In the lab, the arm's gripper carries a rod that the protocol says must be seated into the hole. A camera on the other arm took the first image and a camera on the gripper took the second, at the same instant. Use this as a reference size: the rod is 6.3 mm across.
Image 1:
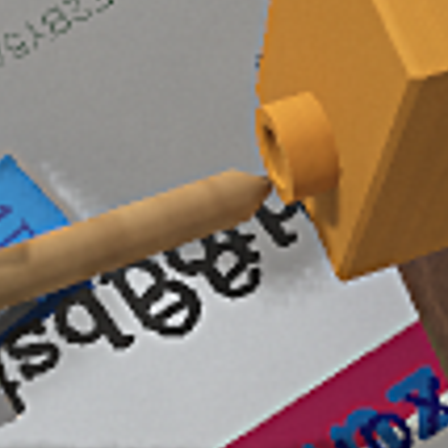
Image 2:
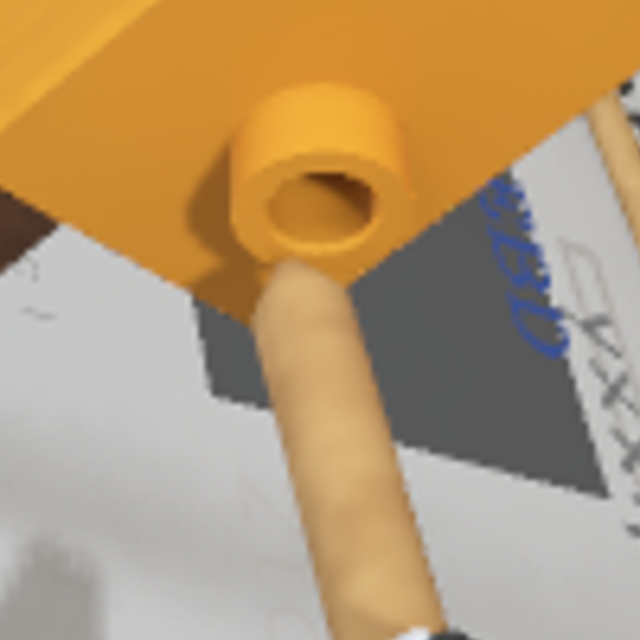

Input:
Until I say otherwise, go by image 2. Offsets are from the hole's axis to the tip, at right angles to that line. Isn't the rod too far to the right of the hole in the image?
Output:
No
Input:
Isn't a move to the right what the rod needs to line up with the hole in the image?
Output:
Yes
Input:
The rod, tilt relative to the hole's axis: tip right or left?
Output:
left
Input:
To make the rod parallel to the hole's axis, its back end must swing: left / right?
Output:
left
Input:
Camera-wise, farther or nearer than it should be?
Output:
Farther
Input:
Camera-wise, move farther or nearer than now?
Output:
Nearer
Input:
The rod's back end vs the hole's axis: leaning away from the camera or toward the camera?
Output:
toward
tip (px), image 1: [267, 186]
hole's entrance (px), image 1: [273, 156]
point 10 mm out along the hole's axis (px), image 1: [190, 183]
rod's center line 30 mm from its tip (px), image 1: [29, 269]
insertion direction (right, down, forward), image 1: [0.94, -0.32, 0.11]
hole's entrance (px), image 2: [322, 213]
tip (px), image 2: [290, 270]
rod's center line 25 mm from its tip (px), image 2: [380, 601]
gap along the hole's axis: 0.9 mm
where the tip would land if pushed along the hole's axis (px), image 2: [289, 259]
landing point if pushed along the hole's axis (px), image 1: [274, 183]
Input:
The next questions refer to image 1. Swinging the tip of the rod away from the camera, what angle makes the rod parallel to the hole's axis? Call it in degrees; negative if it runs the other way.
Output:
-11
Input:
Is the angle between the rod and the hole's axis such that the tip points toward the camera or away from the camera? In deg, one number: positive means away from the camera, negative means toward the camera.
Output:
11
